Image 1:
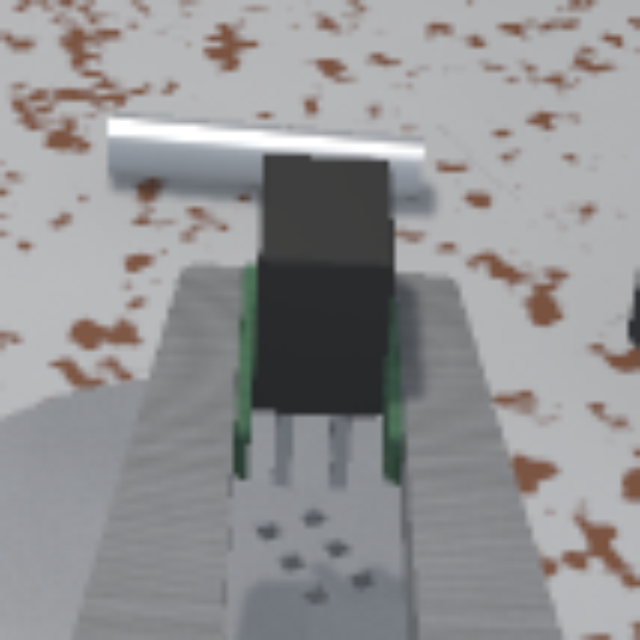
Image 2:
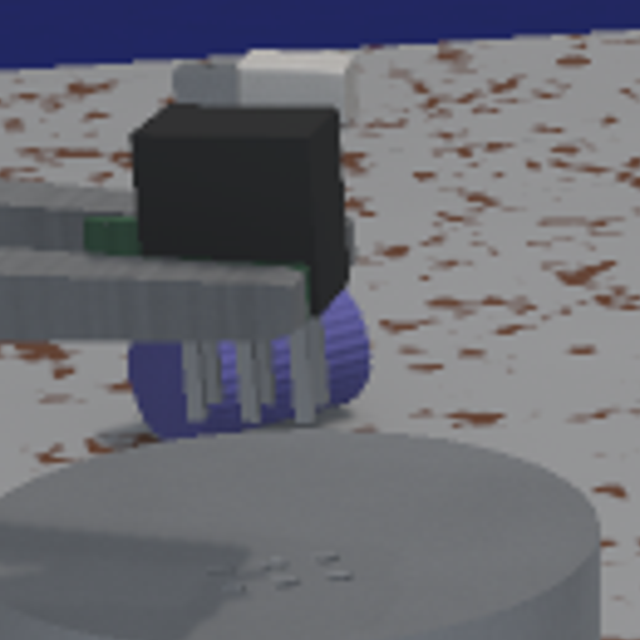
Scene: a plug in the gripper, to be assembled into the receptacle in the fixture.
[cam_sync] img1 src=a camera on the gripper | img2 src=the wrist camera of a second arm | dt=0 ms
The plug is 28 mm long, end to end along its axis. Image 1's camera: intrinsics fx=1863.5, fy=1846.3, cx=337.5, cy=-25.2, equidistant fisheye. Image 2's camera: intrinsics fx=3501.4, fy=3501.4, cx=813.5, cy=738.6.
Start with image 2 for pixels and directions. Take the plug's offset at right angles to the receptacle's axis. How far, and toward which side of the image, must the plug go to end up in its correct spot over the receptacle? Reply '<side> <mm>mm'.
right 1.2mm
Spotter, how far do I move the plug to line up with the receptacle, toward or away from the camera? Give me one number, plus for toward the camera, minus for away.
+1.7 mm
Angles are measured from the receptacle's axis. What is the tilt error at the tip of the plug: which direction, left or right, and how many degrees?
Right, 2°
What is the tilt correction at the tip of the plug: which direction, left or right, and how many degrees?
Left, 2°
